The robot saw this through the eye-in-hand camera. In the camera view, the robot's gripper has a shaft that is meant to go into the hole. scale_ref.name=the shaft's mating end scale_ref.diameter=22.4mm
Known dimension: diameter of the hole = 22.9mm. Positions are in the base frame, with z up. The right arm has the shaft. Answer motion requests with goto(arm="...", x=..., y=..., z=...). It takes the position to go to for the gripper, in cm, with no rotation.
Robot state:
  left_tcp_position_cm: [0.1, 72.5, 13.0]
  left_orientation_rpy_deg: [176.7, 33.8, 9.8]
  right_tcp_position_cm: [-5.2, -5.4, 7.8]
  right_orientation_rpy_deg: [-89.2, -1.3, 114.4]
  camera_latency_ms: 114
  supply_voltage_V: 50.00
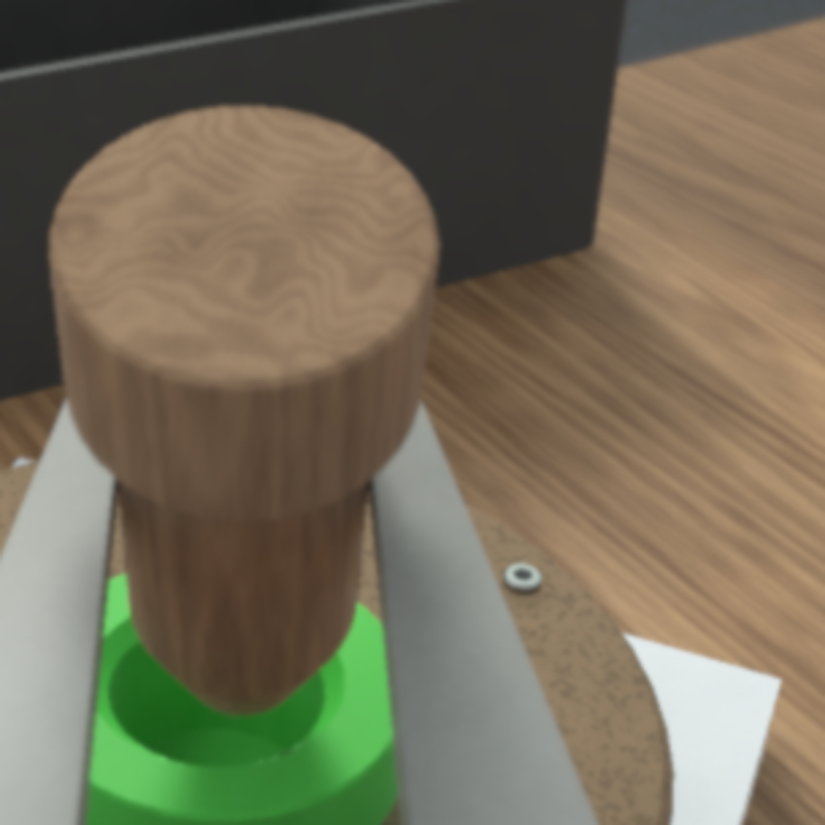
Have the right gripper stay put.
goto(arm="right", x=-5.2, y=-5.4, z=7.8)
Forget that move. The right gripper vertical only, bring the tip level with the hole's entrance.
goto(arm="right", x=-5.2, y=-5.4, z=7.5)
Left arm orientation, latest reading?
[176.7, 33.8, 9.8]
